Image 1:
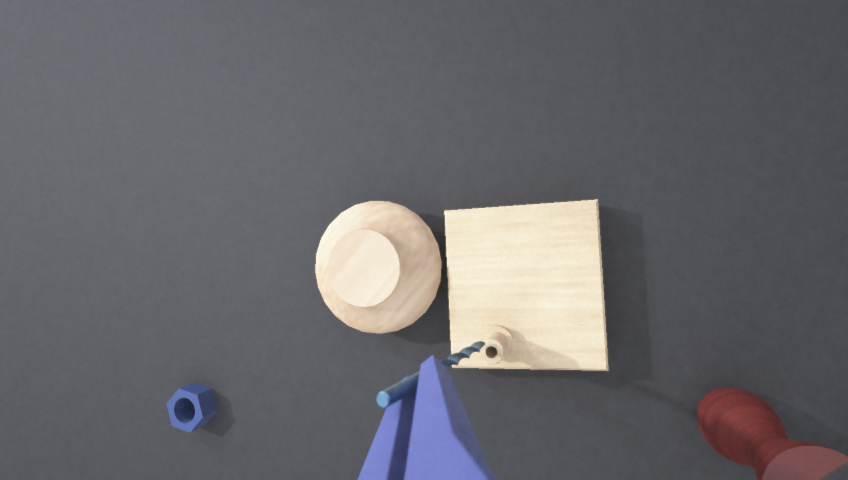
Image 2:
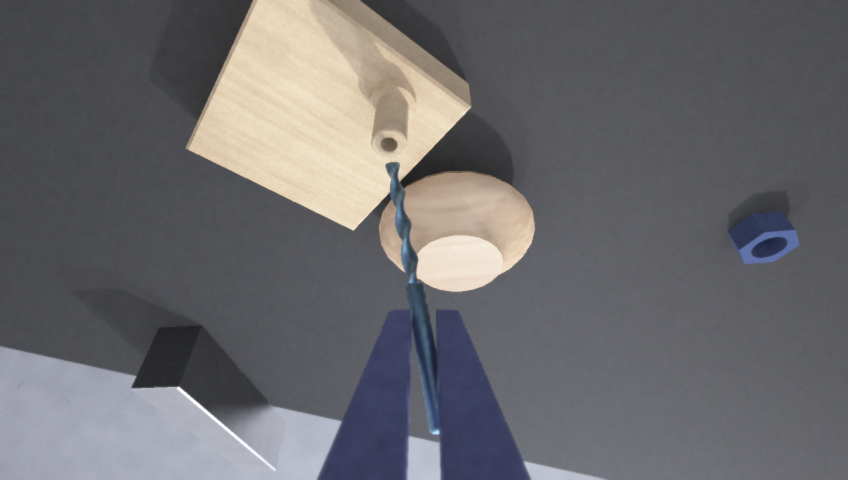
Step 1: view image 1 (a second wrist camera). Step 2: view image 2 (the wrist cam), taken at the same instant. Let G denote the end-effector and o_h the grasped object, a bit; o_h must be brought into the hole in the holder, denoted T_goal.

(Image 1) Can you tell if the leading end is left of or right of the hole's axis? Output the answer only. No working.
left
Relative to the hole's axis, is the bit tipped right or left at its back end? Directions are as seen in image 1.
left
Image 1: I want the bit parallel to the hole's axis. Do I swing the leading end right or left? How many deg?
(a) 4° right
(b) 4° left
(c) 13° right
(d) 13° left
d
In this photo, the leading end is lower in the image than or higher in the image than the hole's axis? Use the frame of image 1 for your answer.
higher
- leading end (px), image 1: (481,345)
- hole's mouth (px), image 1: (491,352)
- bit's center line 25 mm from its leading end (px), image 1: (451,361)
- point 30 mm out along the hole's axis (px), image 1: (479,375)
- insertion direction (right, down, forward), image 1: [0.26, 0.03, 0.97]
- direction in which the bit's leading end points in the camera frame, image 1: [0.46, 0.02, 0.89]
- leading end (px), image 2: (392,164)
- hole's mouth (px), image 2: (389,144)
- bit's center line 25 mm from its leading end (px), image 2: (407,246)
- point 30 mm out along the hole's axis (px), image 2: (380,234)
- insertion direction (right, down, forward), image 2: [0.00, -0.74, 0.67]
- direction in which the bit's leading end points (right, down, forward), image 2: [-0.17, -0.81, 0.56]
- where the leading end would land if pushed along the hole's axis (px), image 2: (393,158)
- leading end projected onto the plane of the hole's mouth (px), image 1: (481,343)
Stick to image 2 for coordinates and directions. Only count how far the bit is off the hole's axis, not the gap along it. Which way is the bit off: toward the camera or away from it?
Away from the camera, 4 mm.
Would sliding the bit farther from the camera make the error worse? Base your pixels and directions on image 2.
Yes
